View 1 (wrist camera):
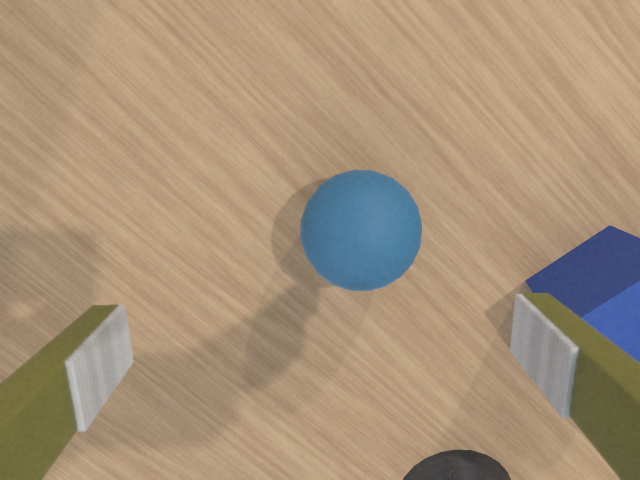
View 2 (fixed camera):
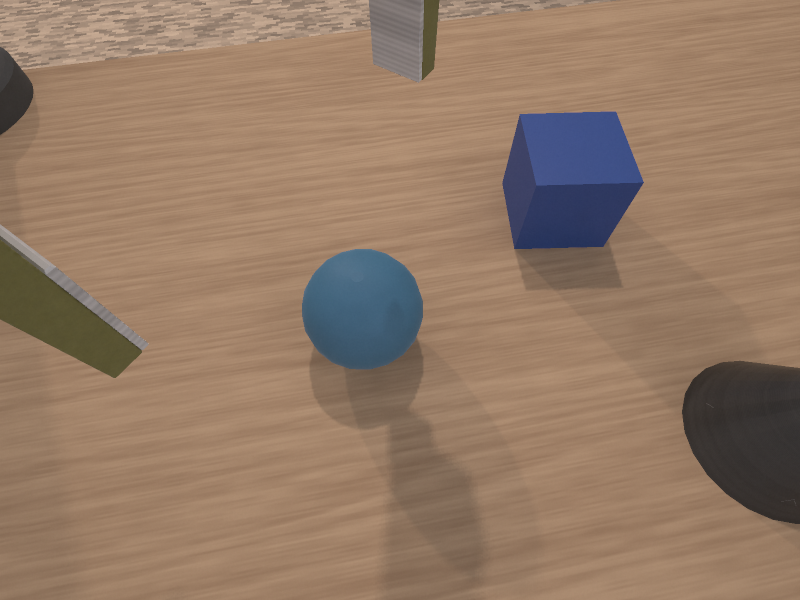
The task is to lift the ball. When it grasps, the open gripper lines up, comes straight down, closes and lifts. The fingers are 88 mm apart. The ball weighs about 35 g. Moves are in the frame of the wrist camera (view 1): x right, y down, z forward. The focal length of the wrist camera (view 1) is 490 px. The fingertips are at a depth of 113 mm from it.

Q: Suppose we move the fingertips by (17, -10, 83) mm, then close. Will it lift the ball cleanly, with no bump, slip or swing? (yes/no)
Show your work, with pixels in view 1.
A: Open fingertips: (252, 268) and (472, 262)
Their height above the table: 29 mm
Way in: clear.
The fingers overlap it by 19 mm from their tips.
Width at the pads: 44 mm
Once gripped, the pads press on it about 20° from head-on.
Weight: about 35 g
Center of mass: (360, 230), 13 mm horizontally from the middle of where it's gripped
The pads can hold that.
Answer: yes

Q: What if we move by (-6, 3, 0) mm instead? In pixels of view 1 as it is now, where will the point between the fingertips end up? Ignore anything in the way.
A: (294, 342)

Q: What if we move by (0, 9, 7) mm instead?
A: (321, 360)

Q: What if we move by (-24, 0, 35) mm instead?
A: (242, 307)

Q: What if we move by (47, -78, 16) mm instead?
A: (501, 20)

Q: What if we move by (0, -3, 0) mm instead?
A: (321, 315)

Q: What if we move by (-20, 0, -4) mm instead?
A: (230, 331)

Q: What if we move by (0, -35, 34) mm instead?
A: (320, 190)

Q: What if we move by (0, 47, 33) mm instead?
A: (320, 467)
